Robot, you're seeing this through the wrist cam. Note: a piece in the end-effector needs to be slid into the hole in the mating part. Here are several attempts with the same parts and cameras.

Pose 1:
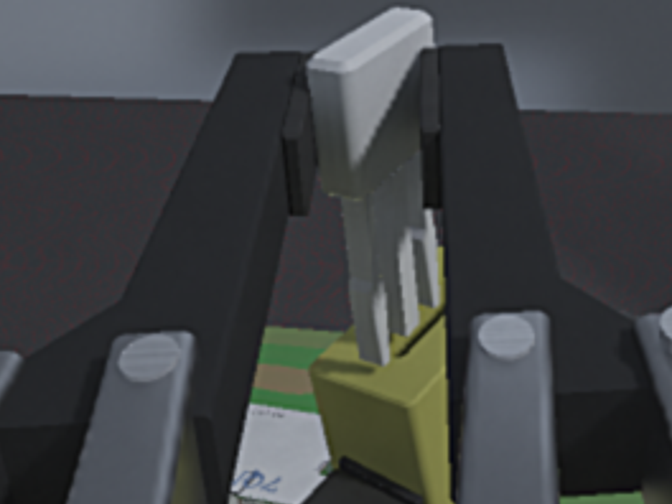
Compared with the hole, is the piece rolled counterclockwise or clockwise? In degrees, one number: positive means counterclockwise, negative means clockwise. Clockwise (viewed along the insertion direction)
6
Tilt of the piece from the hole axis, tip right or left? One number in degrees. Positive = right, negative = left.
-5

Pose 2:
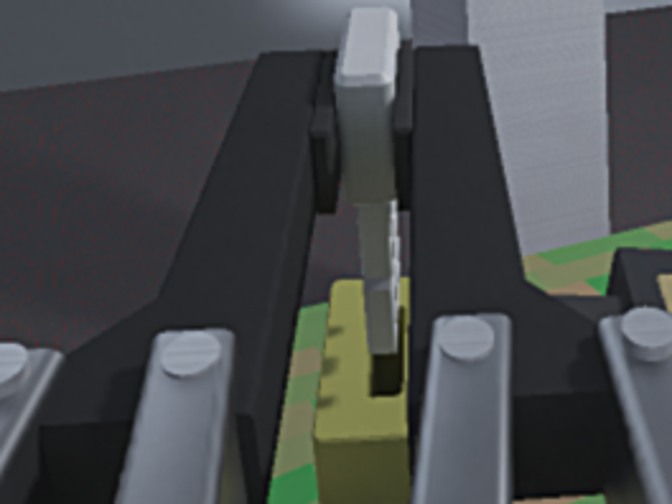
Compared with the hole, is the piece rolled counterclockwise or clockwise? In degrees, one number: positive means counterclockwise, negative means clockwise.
0
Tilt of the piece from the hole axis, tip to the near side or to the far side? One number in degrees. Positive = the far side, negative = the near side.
0
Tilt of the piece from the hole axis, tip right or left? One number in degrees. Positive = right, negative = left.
0

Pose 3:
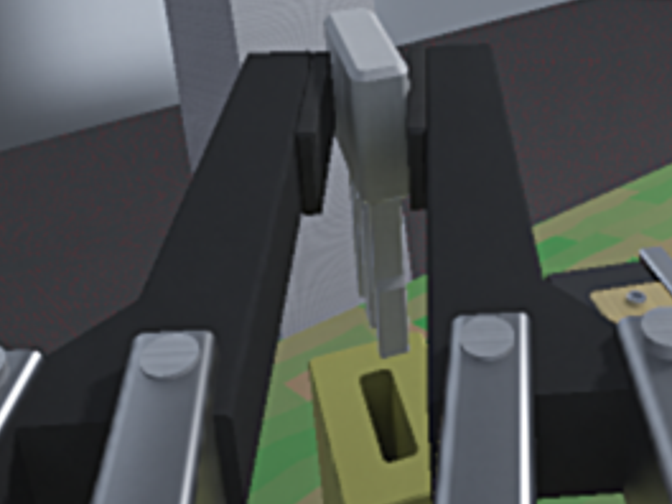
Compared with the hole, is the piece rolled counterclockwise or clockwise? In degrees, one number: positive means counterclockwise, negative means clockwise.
0
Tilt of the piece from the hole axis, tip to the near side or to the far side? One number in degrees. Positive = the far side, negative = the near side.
0
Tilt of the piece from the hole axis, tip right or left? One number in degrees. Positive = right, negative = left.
0

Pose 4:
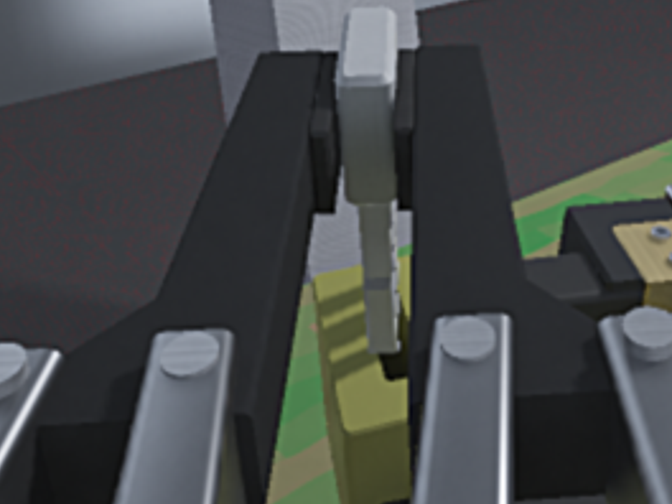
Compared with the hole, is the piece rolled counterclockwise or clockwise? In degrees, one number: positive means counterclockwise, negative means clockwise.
-12
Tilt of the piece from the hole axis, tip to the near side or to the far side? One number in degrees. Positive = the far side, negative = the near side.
0
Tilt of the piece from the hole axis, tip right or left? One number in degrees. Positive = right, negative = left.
0

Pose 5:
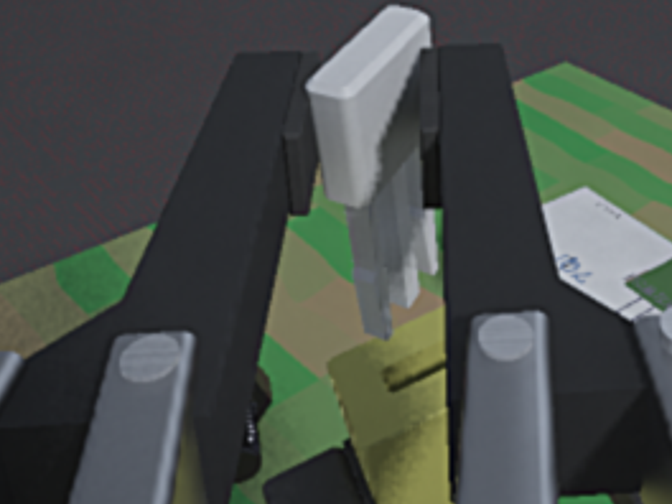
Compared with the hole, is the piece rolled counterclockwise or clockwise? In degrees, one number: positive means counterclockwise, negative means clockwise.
40
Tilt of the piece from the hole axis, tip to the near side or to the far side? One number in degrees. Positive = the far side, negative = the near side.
3
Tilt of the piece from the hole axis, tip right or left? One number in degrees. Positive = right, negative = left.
-5

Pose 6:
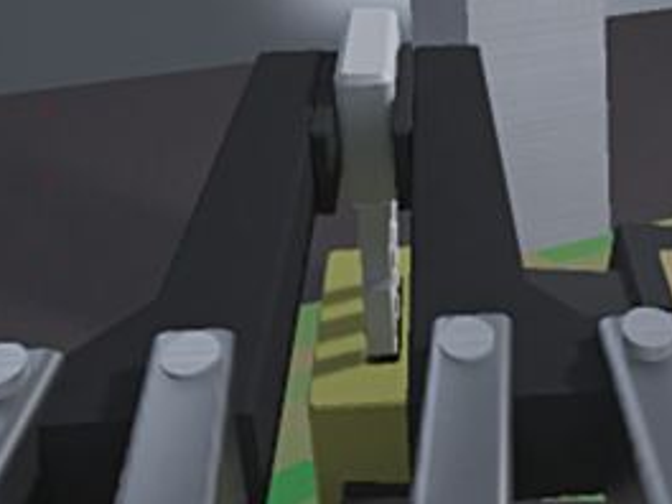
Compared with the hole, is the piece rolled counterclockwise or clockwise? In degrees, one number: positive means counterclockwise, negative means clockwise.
0
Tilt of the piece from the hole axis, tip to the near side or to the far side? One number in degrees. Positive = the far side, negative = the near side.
0
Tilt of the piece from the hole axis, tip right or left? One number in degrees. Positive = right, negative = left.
0

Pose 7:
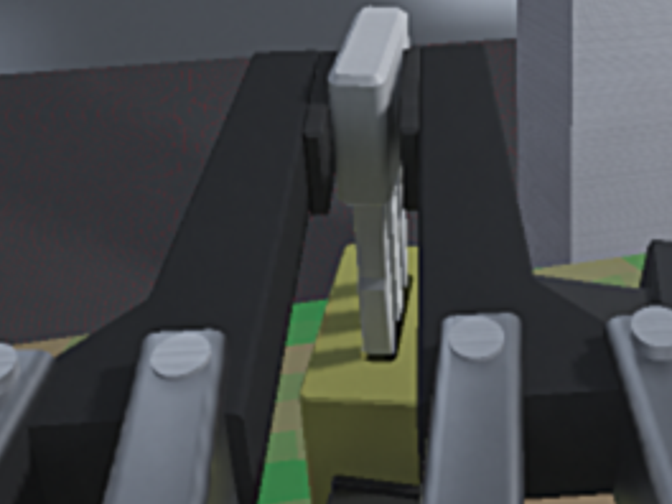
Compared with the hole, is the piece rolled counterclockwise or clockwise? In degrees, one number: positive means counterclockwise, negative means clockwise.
0
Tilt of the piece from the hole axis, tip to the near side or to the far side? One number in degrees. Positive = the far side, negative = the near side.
0
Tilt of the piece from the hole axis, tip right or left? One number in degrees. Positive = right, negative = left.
0

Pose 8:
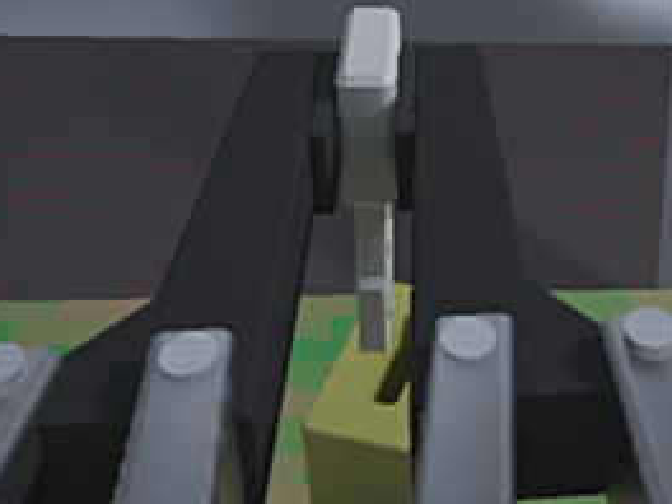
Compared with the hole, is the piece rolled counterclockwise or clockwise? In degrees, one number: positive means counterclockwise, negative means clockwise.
18
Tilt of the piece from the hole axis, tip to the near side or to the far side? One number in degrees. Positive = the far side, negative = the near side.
1
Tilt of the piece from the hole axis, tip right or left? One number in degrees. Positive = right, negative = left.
-2
